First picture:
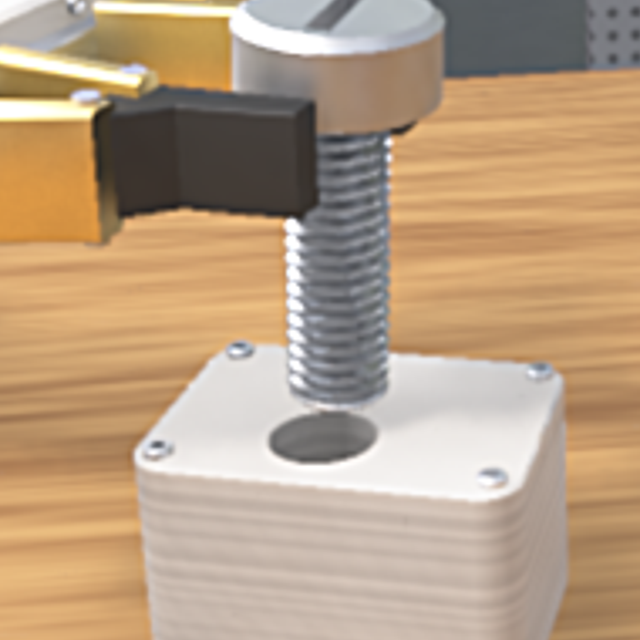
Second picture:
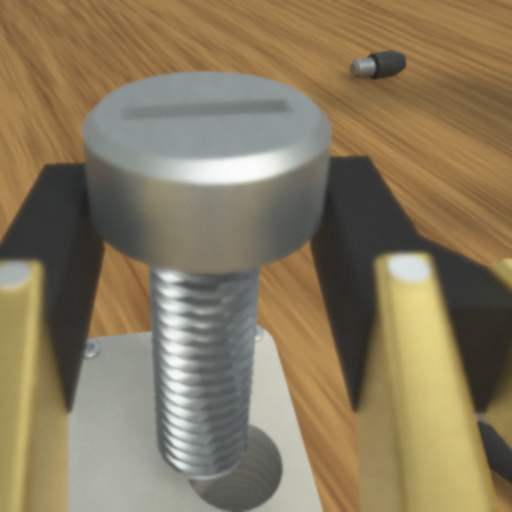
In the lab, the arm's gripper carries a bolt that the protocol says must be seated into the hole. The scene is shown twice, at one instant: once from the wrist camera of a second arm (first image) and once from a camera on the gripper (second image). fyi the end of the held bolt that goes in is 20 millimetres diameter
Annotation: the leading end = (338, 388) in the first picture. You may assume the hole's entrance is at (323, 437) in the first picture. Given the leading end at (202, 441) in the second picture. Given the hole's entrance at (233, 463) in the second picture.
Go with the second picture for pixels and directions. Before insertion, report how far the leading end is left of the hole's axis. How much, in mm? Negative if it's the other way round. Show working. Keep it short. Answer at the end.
Leading end at (202, 441), hole at (233, 463)
Gap along the axis ≈ 7.2 mm
Pushed straight in, it lands at (202, 460)
Its miss has a component of 30.7 px left
Scale that way ≈ 4.52 px/mm
Offset = 30.7 / 4.52 = 6.8 mm
Final answer: 6.8

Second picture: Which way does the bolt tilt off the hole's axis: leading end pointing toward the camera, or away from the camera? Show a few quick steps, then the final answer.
If it were straight, the bolt would be seen about 33° from end-on
It's seen about 37° from end-on
Its upper end leans 37 - 33 = 4° away from the camera, so its leading end points toward the camera
Final answer: Toward

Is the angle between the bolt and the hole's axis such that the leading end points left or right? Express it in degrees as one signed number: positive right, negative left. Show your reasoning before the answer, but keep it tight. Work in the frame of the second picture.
Leading end at (202, 441)
50 mm back along its center line: (204, 254)
If it were straight, that would be at (195, 268)
The difference has a component of 8.6 px right
At about 5.8 px/mm, that's 8.6 / 5.8 = 1.5 mm
Its upper end leans asin(1.5 / 50) = 2° that way, so its leading end points left
Final answer: -2
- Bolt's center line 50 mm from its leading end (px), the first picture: (338, 150)
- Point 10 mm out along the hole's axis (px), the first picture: (320, 390)
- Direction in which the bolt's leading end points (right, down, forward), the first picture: [-0.03, 0.94, 0.35]
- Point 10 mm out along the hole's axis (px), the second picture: (233, 436)
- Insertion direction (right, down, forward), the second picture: [0.05, 0.82, 0.57]
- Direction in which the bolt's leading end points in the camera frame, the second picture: [0.02, 0.86, 0.50]
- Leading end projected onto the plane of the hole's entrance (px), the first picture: (340, 421)

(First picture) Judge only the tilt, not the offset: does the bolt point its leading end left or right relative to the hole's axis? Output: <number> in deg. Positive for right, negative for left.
-3

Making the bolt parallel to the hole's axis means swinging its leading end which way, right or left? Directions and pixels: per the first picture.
Right
